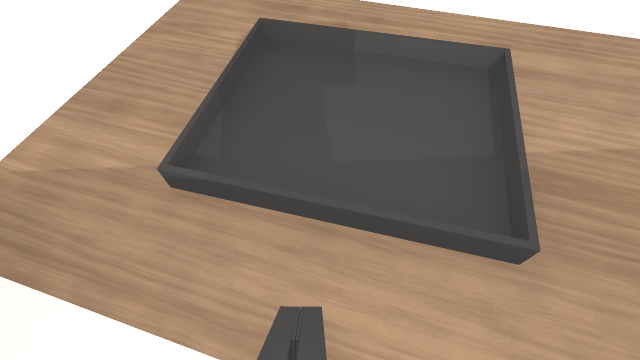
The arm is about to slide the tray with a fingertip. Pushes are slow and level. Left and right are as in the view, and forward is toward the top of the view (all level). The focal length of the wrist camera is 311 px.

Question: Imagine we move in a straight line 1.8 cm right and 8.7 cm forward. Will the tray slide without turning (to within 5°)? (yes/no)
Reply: yes

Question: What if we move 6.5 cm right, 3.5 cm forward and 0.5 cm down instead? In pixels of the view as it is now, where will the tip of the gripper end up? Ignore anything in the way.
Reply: (439, 250)

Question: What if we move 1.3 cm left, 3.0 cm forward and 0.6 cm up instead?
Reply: (274, 254)
